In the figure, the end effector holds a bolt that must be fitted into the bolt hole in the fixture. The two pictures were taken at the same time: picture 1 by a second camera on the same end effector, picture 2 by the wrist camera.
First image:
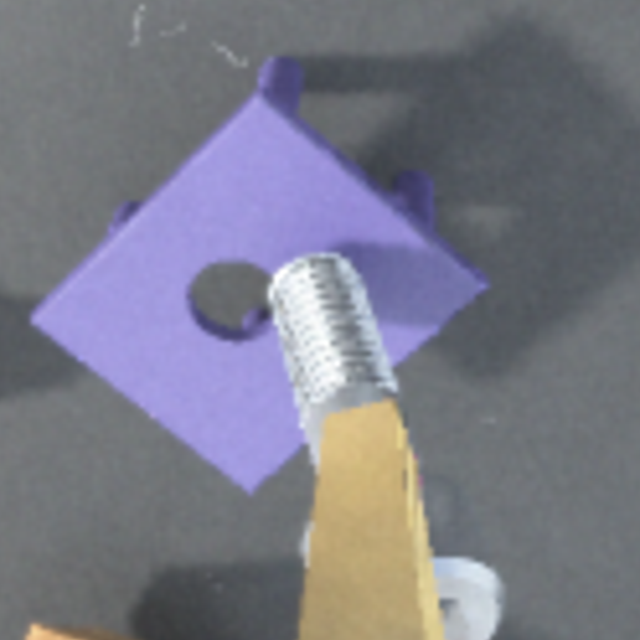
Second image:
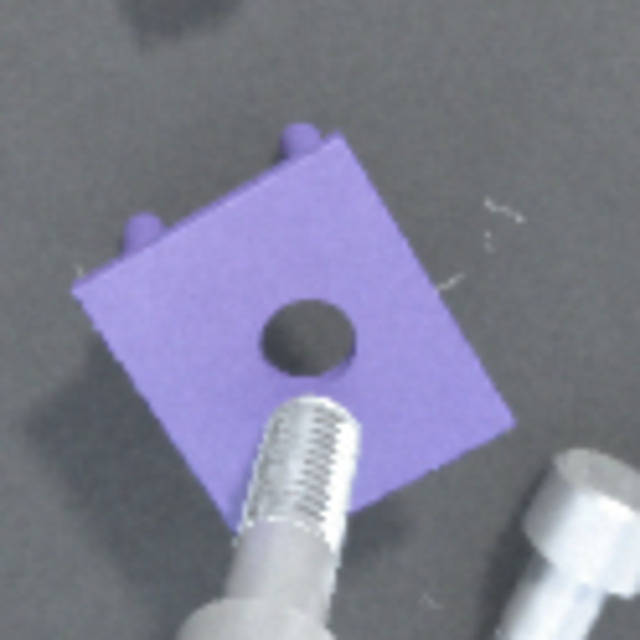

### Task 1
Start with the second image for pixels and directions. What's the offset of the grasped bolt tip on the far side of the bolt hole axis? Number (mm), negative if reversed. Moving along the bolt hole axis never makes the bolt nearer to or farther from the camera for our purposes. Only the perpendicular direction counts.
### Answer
9
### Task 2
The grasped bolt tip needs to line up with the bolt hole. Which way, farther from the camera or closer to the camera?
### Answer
closer
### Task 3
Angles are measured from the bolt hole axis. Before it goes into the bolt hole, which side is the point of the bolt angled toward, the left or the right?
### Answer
It's angled toward the right.
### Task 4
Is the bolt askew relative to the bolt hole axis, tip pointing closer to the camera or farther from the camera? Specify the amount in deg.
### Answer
9° closer
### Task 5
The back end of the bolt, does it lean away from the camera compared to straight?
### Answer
Yes
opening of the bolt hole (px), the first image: (234, 301)
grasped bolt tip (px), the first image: (314, 286)
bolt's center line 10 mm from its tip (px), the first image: (334, 354)
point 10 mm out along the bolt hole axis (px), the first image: (223, 356)
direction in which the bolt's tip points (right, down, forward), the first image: [-0.20, -0.50, 0.84]
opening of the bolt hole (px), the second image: (308, 344)
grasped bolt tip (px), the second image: (314, 431)
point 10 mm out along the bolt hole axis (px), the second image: (318, 387)
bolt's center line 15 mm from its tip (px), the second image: (291, 530)
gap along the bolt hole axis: 2 mm
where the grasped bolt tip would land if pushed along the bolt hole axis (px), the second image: (312, 423)
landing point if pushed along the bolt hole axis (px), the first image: (315, 277)
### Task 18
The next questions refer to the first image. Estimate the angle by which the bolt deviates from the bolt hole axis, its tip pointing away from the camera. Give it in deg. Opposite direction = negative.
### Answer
-8
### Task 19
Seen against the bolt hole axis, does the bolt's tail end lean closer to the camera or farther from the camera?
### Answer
farther
